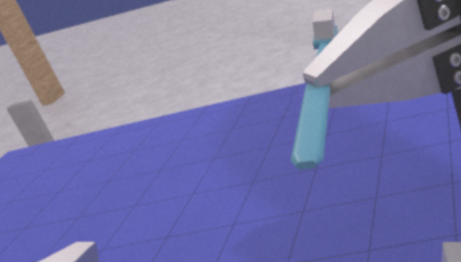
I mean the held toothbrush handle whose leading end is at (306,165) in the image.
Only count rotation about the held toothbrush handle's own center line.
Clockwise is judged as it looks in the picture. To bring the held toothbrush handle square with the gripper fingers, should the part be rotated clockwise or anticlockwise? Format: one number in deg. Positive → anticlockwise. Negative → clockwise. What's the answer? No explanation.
10
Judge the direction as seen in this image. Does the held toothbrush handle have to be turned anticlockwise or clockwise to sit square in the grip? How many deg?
10° anticlockwise
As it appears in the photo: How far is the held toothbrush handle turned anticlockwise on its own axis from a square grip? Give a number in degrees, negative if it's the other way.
-10
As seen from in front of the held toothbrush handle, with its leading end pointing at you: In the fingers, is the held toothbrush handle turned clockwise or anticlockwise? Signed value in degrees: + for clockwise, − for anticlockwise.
10
